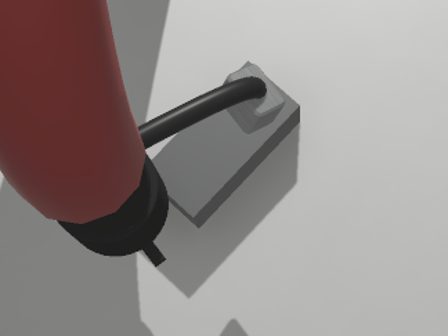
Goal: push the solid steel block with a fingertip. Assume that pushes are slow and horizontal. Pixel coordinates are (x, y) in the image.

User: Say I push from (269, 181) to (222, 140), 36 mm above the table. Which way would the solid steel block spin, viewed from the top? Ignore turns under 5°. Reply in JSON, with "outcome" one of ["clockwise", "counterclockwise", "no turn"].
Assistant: {"outcome": "no turn"}
